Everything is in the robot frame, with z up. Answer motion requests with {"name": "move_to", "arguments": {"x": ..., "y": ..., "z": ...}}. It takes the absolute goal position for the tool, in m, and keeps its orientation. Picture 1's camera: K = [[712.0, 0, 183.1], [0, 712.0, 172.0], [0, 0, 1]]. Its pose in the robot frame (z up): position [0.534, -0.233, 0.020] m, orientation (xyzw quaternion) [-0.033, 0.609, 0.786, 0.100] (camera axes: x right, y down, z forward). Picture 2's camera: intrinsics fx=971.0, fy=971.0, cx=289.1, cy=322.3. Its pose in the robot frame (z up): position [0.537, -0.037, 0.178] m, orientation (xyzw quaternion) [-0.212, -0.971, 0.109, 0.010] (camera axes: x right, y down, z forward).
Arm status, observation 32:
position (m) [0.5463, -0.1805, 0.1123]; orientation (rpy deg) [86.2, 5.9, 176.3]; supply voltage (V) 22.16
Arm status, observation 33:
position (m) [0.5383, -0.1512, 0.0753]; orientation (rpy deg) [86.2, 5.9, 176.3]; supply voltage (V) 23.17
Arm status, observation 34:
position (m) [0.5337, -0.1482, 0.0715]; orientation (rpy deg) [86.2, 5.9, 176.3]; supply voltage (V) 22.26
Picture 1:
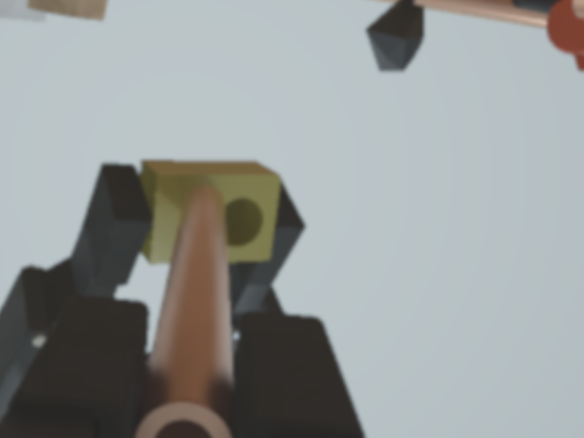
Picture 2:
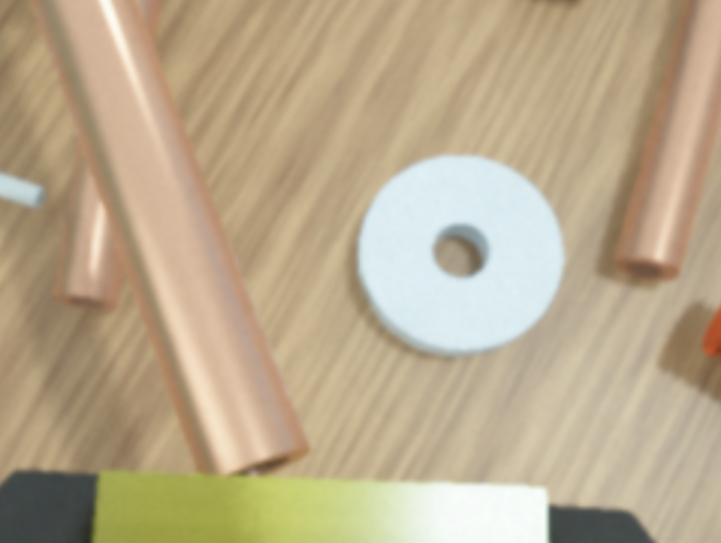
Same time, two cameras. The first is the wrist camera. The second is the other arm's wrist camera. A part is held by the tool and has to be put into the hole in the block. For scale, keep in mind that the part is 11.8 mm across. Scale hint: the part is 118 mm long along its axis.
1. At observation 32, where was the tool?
[0.5463, -0.1805, 0.1123]
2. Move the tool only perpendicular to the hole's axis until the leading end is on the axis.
{"name": "move_to", "arguments": {"x": 0.5218, "y": -0.1425, "z": 0.0769}}
